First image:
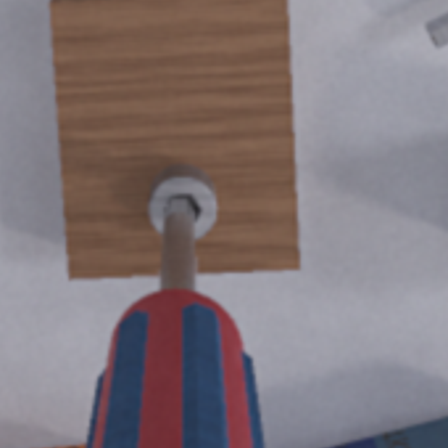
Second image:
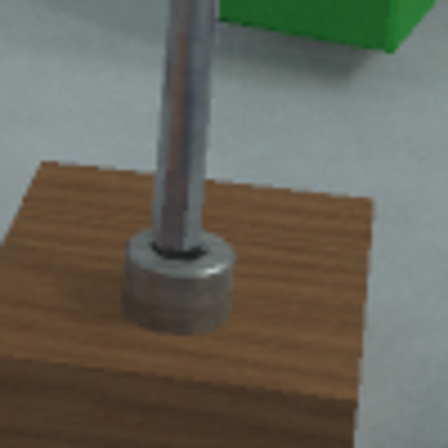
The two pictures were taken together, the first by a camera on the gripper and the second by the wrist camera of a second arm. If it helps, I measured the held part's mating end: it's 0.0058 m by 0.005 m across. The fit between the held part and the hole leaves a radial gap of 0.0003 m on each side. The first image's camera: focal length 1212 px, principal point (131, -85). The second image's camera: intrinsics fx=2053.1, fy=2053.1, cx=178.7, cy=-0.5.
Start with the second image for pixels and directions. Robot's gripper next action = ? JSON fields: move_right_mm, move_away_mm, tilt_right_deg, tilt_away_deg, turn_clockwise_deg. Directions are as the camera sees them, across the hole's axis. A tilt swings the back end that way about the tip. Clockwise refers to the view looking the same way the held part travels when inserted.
{"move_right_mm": 0.7, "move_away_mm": -0.1, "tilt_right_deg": 0, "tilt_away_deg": -5, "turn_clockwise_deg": -2}
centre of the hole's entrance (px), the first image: (182, 210)
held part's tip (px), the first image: (179, 211)
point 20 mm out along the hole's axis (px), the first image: (183, 253)
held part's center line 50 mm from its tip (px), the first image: (177, 308)
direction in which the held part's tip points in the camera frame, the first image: [0.04, -0.04, 1.00]
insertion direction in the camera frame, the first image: [0.03, -0.13, 0.99]
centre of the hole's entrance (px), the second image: (180, 248)
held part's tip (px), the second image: (174, 245)
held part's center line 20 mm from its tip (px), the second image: (187, 81)
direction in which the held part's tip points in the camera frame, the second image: [-0.08, 0.97, 0.23]
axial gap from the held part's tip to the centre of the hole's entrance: 0.3 mm
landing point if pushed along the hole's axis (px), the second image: (174, 247)
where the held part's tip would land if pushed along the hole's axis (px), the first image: (179, 210)
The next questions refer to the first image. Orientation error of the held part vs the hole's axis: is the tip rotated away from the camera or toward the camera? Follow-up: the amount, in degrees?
away, 5°
